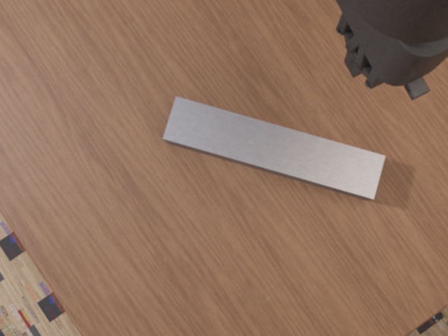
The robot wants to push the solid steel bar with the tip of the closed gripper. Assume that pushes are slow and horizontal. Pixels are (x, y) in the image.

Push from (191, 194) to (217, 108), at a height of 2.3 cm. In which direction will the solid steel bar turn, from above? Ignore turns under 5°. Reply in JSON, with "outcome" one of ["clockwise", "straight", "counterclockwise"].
{"outcome": "clockwise"}
